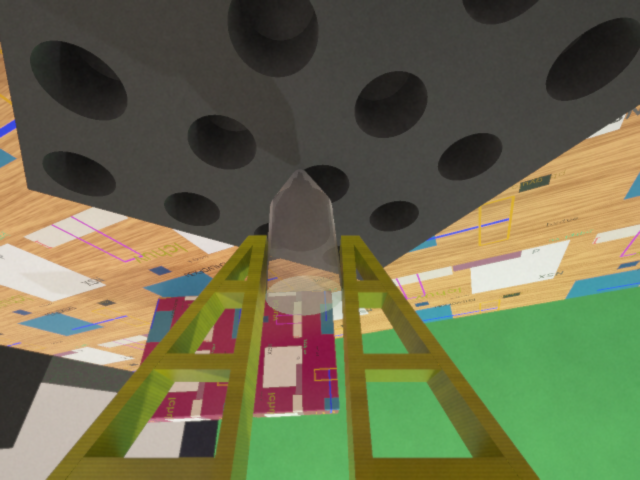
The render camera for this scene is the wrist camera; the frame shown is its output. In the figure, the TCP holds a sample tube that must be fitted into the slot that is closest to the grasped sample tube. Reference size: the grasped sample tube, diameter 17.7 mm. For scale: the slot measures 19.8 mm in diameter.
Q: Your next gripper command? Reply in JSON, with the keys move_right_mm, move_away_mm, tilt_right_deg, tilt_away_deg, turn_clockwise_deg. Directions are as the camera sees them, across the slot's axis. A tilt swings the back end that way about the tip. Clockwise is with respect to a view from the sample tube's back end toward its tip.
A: {"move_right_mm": 7.0, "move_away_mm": 9.0, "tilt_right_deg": -1, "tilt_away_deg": 6, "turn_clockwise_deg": 0}
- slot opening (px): (321, 186)
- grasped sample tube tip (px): (299, 175)
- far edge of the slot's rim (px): (321, 204)
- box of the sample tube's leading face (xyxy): [292, 169, 306, 180]
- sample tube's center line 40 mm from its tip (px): (304, 281)
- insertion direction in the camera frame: [-0.04, -0.82, 0.56]
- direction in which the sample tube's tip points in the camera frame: [-0.07, -0.76, 0.64]
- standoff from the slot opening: 3.5 mm
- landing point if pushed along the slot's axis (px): (299, 167)
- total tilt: 6.0°
